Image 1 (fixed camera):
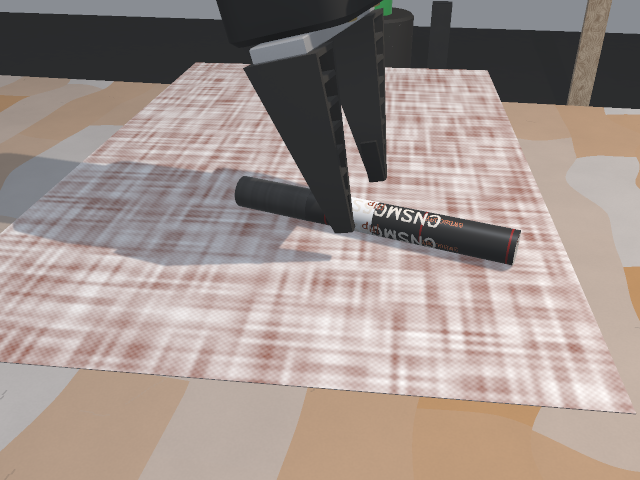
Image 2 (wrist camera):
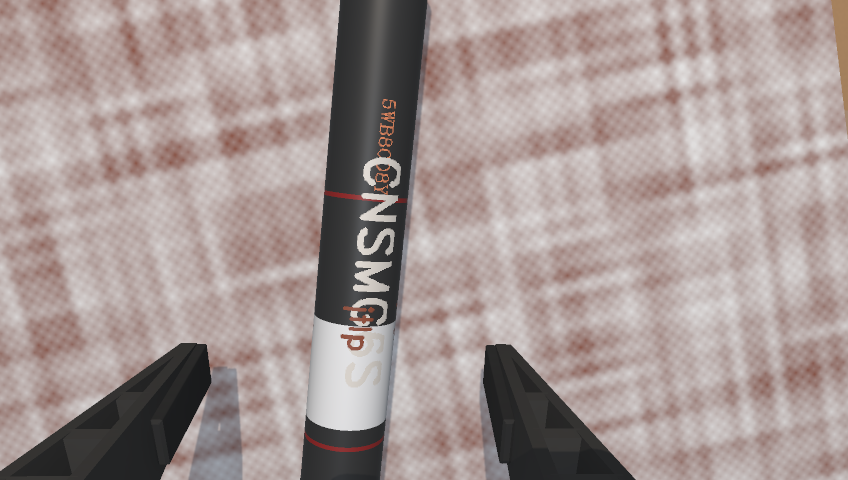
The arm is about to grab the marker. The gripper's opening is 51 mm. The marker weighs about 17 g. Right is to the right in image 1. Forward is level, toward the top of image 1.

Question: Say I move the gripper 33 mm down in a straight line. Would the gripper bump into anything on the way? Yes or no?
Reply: Yes
